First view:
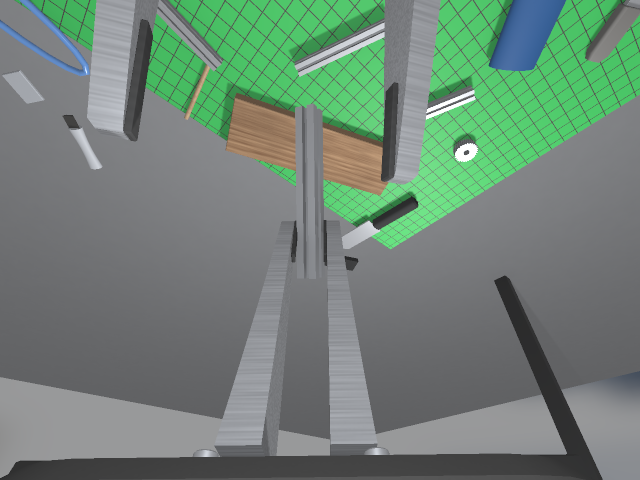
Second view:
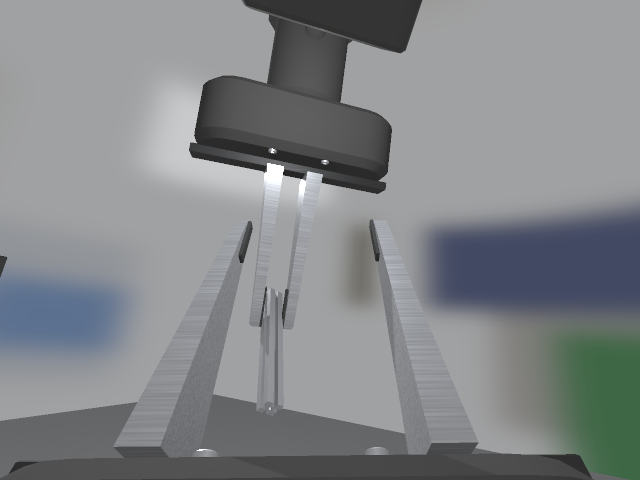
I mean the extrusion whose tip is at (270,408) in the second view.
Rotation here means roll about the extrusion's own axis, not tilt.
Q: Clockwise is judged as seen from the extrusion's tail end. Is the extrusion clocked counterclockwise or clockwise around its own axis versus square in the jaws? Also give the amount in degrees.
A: Counterclockwise, 25°
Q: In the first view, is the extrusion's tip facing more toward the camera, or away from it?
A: Away
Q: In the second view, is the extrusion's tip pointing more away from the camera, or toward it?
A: Toward
